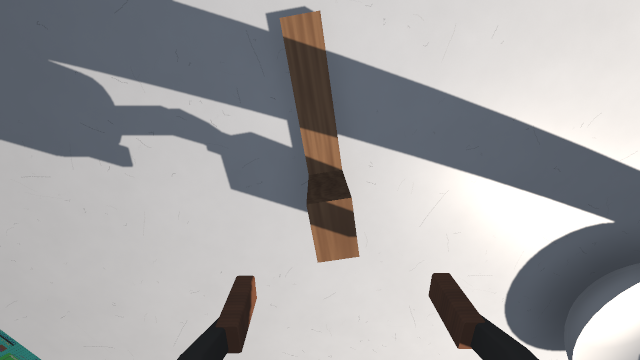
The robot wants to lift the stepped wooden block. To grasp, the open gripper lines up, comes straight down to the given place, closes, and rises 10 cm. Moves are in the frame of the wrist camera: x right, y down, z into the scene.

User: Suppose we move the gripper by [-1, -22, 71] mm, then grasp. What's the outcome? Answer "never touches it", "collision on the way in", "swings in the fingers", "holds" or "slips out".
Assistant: holds

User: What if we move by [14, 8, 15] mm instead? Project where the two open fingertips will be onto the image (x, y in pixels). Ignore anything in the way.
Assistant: [284, 290] and [441, 287]

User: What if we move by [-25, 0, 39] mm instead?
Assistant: [234, 263] and [371, 262]

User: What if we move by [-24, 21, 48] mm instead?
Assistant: [239, 287] and [368, 286]

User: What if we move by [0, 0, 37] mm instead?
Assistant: [269, 265] and [407, 263]
